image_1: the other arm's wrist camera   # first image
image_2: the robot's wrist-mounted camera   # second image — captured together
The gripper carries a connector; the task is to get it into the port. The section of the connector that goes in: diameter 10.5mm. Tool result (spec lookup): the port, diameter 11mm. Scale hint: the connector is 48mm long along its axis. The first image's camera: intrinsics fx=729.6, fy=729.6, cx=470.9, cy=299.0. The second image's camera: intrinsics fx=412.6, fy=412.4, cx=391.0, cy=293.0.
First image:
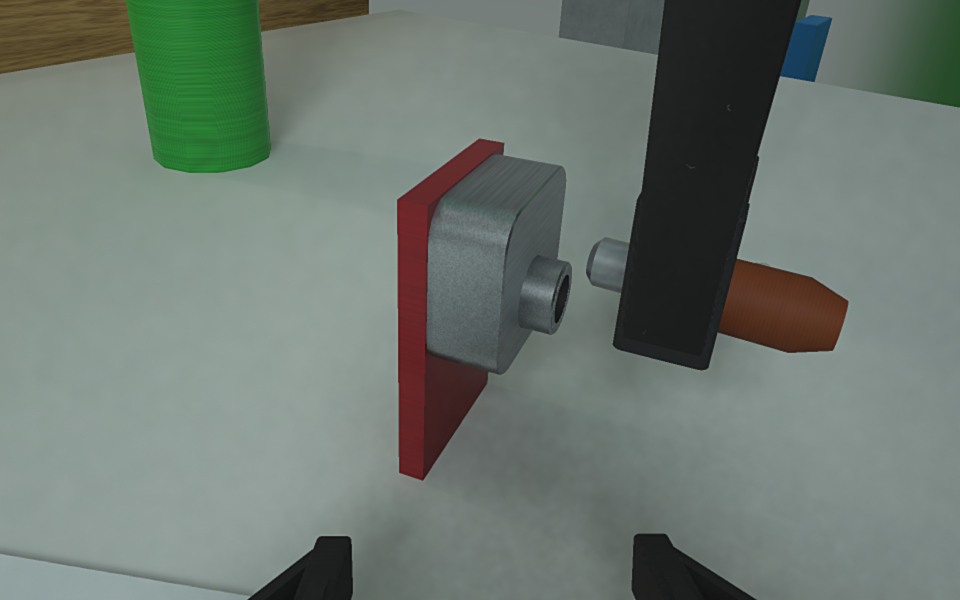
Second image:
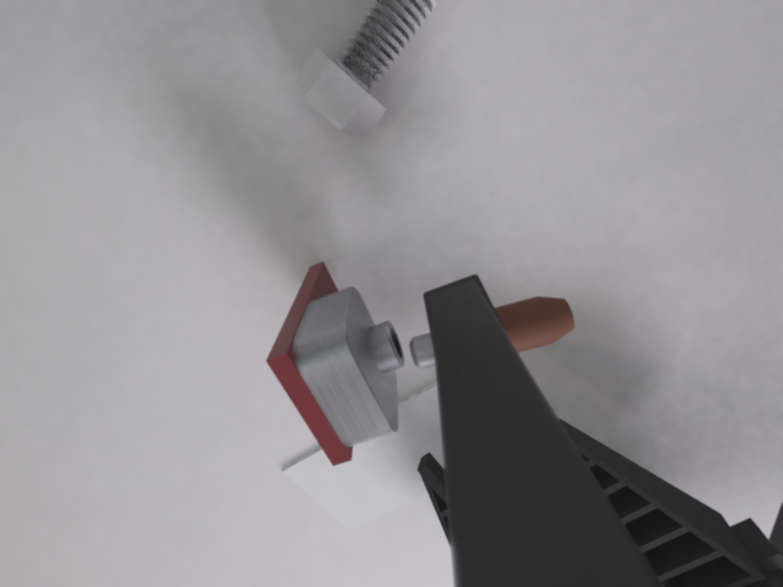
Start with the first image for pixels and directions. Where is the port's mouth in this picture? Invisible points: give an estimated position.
x=561, y=298
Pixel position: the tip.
x=592, y=259
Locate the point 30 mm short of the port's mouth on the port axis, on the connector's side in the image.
x=702, y=332
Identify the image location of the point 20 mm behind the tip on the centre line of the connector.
x=687, y=285
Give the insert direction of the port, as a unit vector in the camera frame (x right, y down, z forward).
[-0.92, -0.23, 0.30]
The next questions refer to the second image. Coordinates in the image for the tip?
x=412, y=354
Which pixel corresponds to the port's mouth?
x=396, y=343
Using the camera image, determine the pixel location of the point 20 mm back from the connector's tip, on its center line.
x=475, y=338
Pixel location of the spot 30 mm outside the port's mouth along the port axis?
x=481, y=313
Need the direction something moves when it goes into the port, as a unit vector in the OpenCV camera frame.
[-0.93, 0.34, 0.15]
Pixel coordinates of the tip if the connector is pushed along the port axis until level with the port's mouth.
x=396, y=360
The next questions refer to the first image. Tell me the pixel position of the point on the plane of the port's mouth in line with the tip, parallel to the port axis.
x=567, y=254
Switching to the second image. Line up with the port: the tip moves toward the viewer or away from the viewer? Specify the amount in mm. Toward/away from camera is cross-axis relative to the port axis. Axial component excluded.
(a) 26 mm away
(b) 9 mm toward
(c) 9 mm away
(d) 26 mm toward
c
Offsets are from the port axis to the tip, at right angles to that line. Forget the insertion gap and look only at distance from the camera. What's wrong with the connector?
Too close to the camera.
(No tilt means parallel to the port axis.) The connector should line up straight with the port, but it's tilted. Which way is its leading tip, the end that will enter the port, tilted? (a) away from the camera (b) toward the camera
b
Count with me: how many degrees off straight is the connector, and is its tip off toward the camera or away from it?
3 degrees, toward the camera.
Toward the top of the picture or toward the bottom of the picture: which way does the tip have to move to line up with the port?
Up
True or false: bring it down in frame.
False
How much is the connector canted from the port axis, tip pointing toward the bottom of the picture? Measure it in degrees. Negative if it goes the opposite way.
-4
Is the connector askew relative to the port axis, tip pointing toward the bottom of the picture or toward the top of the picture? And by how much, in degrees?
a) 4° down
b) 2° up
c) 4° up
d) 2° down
c
